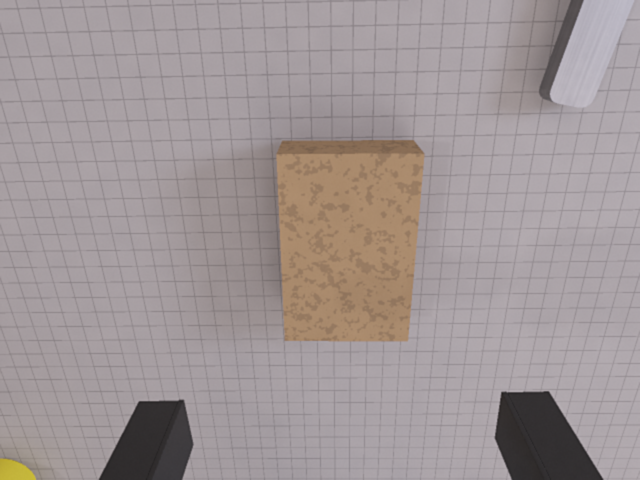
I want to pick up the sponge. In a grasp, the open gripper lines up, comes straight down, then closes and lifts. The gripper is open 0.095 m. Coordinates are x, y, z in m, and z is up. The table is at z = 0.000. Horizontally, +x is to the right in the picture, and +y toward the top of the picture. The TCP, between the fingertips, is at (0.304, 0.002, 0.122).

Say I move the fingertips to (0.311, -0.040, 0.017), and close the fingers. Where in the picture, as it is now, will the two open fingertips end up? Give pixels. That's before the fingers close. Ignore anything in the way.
(262, 332) and (433, 327)

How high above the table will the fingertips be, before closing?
0.017 m

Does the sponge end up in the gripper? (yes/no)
yes

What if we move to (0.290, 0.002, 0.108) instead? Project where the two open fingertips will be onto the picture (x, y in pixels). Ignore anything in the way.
(159, 388) and (440, 381)

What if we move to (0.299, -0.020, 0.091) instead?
(206, 402) and (449, 396)

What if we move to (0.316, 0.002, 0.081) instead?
(248, 341) and (492, 334)

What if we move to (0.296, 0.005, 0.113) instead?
(170, 390) and (462, 383)

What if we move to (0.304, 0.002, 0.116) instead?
(194, 405) and (491, 398)

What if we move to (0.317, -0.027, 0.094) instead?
(250, 421) and (496, 416)

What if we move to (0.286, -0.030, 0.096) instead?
(172, 430) and (415, 424)
